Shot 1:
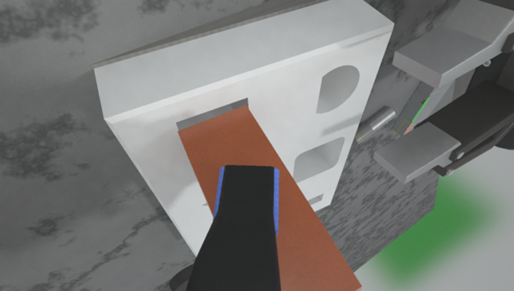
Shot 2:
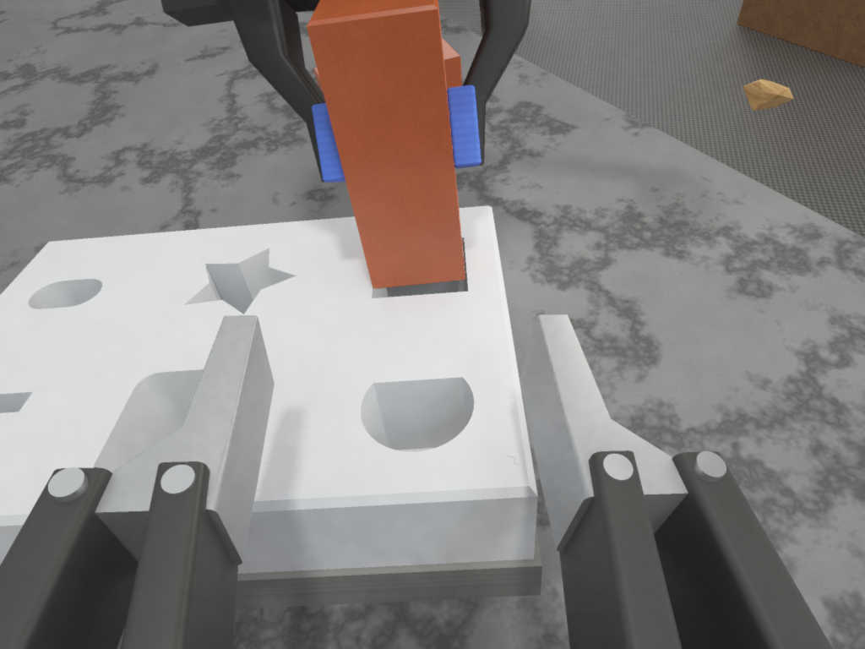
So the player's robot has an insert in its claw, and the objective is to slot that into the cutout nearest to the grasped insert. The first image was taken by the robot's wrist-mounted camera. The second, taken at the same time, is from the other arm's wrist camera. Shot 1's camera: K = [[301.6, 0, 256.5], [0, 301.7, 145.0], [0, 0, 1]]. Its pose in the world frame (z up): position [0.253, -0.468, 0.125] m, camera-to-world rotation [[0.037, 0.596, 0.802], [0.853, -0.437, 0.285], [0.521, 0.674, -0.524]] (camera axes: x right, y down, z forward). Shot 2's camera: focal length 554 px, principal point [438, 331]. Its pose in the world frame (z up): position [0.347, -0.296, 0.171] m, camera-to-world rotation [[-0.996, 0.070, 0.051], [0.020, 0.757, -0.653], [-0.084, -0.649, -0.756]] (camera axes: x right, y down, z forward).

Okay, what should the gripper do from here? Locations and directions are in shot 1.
Move the insert 1 mm right. Then push it straight in.
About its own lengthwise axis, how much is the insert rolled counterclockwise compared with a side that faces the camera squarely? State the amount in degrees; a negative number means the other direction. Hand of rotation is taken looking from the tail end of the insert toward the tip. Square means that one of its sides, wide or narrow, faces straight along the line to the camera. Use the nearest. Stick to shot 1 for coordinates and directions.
-8
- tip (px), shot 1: [217, 138]
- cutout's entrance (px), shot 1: [218, 133]
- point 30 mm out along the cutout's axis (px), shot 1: [243, 184]
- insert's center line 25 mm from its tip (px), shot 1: [239, 181]
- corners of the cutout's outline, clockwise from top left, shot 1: [175, 122], [247, 97], [251, 142], [192, 165]
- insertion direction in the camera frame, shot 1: [-0.42, -0.72, 0.55]
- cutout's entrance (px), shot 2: [420, 266]
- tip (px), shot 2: [419, 258]
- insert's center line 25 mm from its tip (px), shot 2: [408, 195]
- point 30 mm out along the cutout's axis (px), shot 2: [410, 189]
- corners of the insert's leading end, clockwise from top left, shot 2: [380, 238], [459, 230], [463, 279], [376, 288]
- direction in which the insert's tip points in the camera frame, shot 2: [0.11, 0.72, 0.69]
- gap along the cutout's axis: 3 mm
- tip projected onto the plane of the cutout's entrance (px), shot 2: [420, 264]
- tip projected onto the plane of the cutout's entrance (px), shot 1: [215, 134]
